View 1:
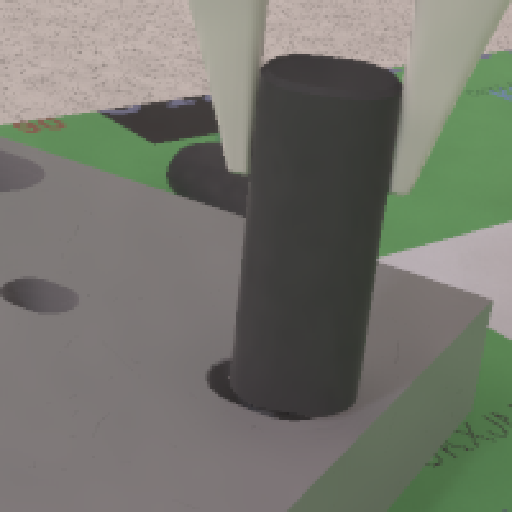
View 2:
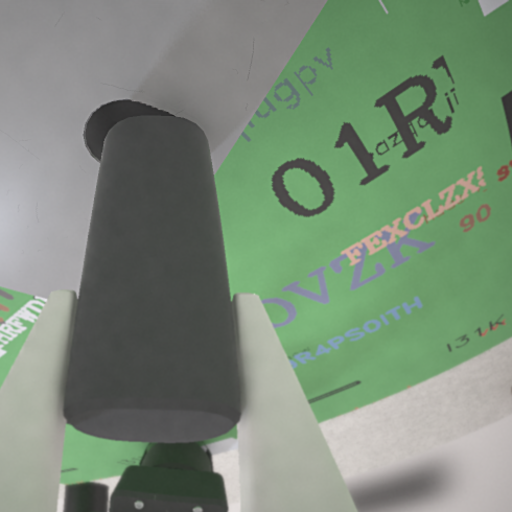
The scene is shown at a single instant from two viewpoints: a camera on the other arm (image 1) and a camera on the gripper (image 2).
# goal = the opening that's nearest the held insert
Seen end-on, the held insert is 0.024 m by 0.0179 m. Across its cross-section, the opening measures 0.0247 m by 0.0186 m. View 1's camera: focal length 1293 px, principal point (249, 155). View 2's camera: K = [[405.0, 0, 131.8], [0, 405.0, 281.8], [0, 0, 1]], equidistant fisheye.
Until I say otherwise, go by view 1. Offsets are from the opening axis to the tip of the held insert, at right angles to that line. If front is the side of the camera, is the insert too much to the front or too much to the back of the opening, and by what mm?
Too much to the front, 1.3 mm.
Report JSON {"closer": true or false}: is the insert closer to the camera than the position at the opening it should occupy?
{"closer": true}
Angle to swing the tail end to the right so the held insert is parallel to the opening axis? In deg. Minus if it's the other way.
1
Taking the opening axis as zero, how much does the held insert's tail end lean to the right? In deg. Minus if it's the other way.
-1
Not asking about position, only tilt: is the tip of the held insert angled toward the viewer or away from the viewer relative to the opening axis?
Away
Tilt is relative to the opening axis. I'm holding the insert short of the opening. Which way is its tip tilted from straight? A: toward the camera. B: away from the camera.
B
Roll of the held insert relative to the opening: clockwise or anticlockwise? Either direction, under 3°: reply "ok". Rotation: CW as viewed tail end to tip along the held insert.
Anticlockwise
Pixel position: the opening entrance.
(271, 386)
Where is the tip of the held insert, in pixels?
(293, 390)
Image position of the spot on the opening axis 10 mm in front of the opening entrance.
(277, 339)
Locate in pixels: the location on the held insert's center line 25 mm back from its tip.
(307, 272)
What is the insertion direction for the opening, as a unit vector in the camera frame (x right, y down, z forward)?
[-0.11, 0.93, 0.35]
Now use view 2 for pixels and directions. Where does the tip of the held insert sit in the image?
(156, 146)
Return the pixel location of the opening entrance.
(137, 141)
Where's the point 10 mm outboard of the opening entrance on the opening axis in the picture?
(136, 165)
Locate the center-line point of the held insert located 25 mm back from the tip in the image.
(155, 222)
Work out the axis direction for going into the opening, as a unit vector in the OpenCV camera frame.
[0.04, -0.77, 0.64]
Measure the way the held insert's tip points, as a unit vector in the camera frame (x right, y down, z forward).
[0.05, -0.80, 0.60]
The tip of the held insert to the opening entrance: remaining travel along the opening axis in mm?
0.6 mm
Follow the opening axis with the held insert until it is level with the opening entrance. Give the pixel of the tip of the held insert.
(156, 145)
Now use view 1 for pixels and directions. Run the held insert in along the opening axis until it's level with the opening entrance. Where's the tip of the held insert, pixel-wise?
(292, 392)
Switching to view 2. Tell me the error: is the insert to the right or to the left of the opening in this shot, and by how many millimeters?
To the right, 4.2 millimeters
